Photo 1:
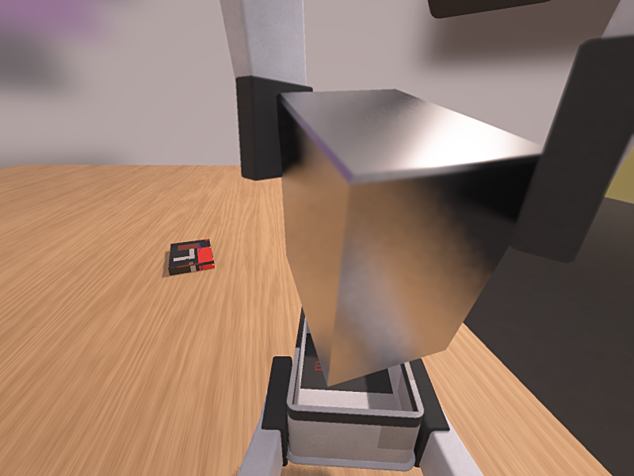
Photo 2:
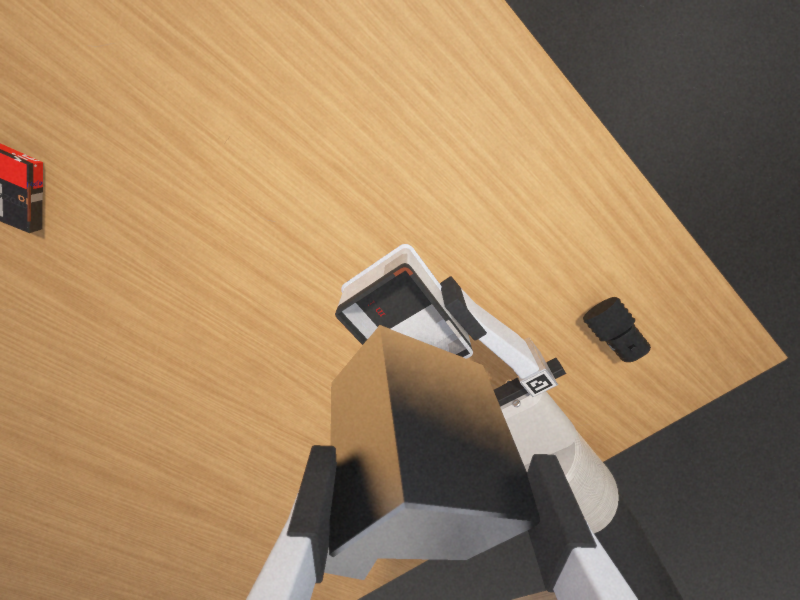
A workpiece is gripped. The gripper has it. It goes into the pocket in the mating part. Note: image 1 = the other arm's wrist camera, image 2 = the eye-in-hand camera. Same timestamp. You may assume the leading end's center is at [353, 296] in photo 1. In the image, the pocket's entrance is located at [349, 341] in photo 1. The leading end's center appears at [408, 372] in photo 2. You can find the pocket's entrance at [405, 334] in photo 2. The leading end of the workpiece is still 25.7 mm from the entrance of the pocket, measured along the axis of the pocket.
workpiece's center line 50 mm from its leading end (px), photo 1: [372, 177]
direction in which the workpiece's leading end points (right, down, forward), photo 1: [-0.02, 0.78, 0.62]
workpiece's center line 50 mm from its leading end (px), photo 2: [431, 486]
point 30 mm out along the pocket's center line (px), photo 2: [405, 373]
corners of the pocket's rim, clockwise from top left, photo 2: [337, 314], [405, 270], [470, 353], [406, 387]
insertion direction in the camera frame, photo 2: [0.02, -0.49, 0.87]
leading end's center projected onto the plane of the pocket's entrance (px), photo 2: [408, 339]
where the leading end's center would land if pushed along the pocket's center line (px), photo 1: [348, 347]
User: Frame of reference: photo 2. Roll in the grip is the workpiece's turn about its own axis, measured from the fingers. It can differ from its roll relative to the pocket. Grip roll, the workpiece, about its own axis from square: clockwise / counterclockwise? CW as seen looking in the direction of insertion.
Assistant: clockwise
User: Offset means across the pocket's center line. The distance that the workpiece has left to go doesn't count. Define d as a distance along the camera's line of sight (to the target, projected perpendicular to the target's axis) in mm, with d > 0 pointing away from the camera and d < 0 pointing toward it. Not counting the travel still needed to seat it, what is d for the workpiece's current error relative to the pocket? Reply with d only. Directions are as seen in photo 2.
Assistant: 3.1
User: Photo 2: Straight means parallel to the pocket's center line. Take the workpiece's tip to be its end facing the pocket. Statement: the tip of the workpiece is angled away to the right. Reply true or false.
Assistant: false
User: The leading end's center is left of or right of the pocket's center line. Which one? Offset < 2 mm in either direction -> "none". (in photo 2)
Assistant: none
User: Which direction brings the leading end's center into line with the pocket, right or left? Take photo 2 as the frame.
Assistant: left
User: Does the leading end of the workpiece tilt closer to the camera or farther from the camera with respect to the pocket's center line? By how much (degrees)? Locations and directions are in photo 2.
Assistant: closer, 11°
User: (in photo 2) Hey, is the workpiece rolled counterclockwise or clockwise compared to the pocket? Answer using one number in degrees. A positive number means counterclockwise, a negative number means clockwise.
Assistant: +20
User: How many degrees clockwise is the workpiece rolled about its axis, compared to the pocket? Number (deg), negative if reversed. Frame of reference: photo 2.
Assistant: -20
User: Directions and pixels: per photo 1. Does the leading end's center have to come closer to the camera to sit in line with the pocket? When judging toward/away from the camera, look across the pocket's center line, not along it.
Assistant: no
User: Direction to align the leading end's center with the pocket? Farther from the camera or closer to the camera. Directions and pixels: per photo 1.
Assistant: farther
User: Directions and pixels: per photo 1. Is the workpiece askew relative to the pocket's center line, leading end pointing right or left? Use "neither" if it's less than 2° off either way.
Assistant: left
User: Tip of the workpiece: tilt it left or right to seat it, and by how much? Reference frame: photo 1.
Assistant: Right by 3°
